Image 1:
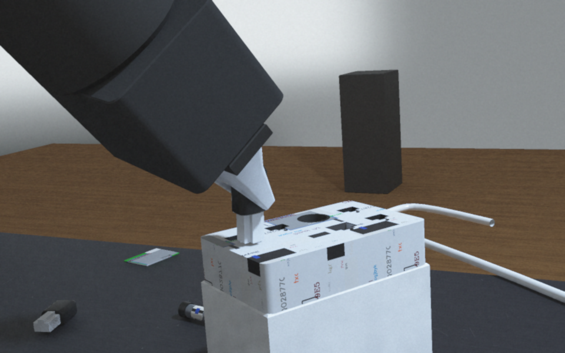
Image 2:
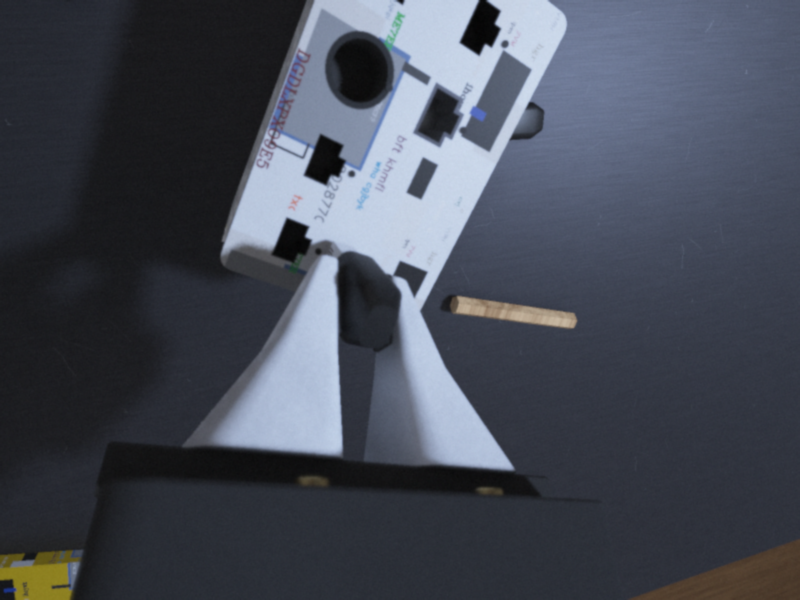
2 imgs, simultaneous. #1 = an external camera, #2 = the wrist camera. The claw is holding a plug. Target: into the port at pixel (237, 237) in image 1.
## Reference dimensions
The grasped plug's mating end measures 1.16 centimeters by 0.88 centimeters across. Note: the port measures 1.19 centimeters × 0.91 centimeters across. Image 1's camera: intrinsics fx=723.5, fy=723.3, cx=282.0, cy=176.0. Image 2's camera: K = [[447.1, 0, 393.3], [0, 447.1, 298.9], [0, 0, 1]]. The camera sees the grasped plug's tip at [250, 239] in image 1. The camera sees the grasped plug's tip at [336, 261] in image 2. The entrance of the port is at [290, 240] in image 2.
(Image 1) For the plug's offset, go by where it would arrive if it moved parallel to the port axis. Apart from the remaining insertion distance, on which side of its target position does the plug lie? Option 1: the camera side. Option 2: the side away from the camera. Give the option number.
1
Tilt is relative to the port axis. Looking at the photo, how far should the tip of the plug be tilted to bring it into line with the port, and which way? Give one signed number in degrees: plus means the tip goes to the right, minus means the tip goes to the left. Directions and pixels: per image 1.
3°
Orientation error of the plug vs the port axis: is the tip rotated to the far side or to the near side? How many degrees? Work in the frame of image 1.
Far side, 5°
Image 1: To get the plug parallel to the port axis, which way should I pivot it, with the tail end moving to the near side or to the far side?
Far side
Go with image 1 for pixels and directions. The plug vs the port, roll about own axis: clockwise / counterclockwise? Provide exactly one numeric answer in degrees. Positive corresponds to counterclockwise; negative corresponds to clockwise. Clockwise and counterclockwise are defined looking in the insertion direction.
2
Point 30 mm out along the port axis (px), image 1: [232, 179]
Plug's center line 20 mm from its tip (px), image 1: [249, 200]
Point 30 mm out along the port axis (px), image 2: [297, 278]
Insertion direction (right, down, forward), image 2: [-0.26, -0.40, 0.88]
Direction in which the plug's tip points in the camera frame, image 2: [-0.34, -0.42, 0.84]
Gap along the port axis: 2 mm
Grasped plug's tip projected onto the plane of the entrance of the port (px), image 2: [335, 259]
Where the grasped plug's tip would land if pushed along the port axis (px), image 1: [251, 243]
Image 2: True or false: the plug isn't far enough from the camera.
False
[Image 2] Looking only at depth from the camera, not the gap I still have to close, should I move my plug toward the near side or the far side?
Toward the near side.
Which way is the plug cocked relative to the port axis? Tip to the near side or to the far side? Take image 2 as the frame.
Near side
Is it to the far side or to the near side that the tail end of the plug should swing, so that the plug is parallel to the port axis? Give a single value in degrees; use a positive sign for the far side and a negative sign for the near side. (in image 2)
-3
